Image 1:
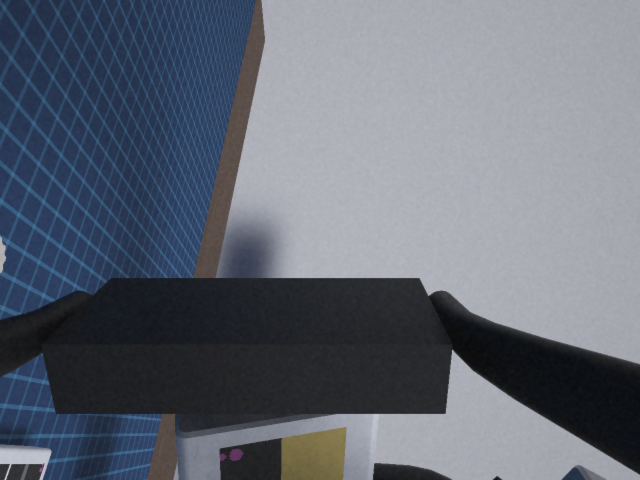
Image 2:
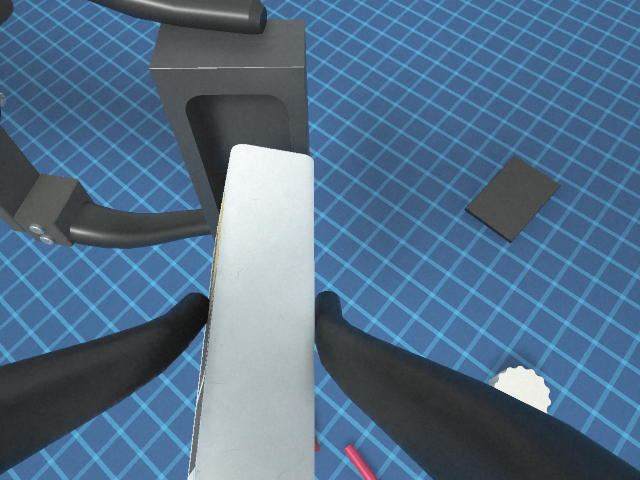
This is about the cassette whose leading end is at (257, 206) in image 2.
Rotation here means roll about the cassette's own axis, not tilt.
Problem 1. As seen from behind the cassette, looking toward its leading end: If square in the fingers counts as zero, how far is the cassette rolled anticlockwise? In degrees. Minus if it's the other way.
-15.9
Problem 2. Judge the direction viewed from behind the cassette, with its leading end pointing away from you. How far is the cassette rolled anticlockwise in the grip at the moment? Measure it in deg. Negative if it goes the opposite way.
-15.9
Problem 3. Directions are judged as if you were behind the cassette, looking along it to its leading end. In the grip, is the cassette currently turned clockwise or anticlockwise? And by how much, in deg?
15.9° clockwise
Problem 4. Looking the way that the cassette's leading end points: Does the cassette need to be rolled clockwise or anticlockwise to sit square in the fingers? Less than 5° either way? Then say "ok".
Anticlockwise
